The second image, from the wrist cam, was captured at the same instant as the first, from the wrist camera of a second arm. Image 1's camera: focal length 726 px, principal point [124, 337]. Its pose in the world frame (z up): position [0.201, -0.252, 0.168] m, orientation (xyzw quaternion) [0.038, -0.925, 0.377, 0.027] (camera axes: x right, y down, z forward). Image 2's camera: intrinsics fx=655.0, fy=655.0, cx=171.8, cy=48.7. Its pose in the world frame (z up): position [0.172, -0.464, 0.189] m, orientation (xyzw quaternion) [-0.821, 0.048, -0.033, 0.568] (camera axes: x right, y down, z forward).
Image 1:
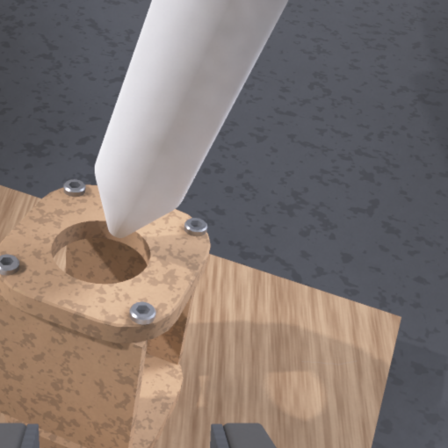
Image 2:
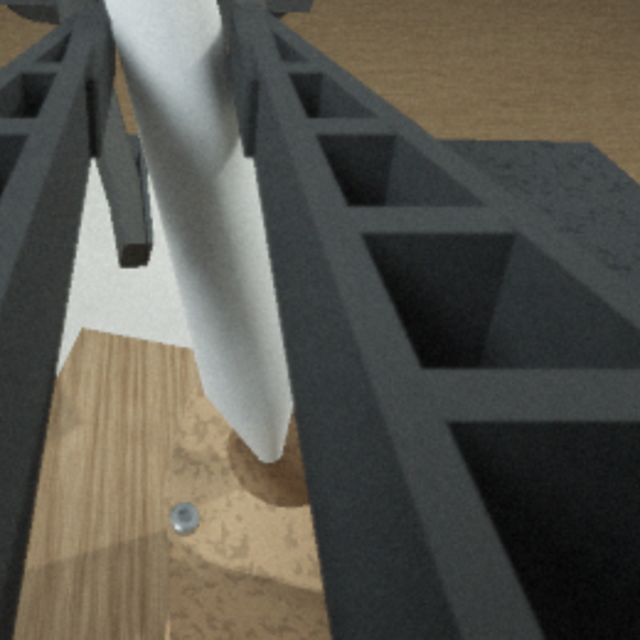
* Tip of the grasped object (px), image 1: [118, 229]
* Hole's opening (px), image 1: [101, 250]
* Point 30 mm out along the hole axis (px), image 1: [110, 125]
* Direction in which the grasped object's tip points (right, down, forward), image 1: [-0.27, 0.47, 0.84]
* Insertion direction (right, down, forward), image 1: [-0.08, 0.70, 0.71]
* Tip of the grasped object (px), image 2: [269, 453]
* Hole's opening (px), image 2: [281, 453]
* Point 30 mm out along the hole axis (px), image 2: [291, 334]
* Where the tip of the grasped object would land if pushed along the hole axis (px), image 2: [268, 468]
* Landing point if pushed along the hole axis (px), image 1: [117, 244]
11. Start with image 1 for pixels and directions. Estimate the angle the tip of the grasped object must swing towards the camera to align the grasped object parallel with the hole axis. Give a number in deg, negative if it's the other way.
14.0
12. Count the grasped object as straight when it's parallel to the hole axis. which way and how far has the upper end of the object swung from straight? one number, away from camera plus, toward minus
-14.0°
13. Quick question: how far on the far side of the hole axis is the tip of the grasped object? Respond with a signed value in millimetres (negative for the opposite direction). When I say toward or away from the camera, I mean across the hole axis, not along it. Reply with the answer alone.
2.8
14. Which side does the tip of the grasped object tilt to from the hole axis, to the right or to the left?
Left
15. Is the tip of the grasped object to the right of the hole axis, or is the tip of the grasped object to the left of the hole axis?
Right
